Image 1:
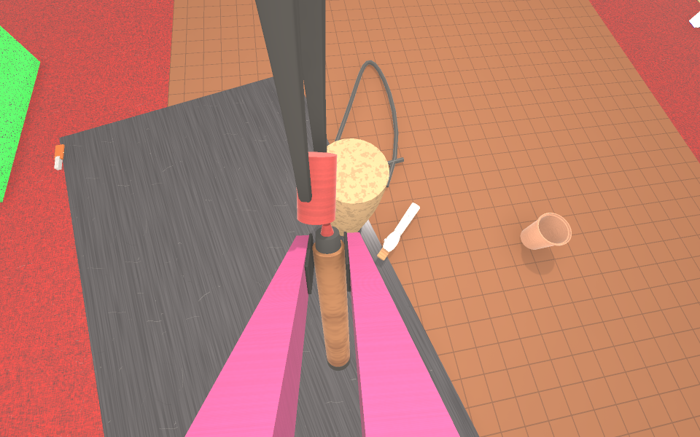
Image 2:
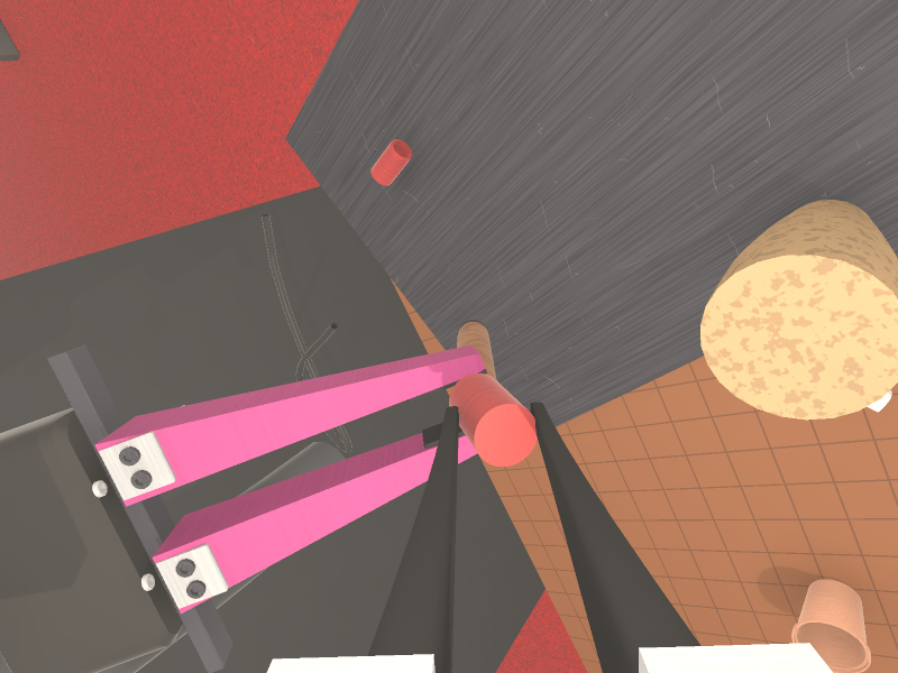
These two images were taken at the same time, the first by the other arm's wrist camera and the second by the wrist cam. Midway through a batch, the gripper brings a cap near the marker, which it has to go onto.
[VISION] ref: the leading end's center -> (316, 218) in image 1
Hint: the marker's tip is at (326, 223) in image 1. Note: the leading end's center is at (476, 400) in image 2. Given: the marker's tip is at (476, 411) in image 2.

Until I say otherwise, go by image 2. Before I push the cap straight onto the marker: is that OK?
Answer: No. Tilt the cap's back end 15 deg left, pivoting on its leading end. Move the cap 4.6 mm away from the camera. Then guide it straight on.
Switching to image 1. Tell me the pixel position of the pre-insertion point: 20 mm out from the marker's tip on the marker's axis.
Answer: (322, 184)
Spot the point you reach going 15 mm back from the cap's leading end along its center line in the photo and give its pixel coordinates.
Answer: (316, 186)
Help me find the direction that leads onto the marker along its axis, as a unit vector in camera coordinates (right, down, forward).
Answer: [0.03, 0.83, 0.56]
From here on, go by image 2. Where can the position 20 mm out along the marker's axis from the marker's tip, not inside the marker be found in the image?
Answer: (477, 436)
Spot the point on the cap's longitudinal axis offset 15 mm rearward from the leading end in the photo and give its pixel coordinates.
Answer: (490, 417)
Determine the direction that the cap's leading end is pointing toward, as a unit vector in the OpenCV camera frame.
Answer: [-0.23, -0.21, 0.95]
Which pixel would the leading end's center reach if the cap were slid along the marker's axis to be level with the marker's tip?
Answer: (476, 397)
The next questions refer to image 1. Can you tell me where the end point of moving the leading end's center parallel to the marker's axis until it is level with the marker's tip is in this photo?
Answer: (316, 222)
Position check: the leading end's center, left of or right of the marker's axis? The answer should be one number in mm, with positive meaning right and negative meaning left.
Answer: -4.3
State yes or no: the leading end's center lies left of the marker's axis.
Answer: Yes
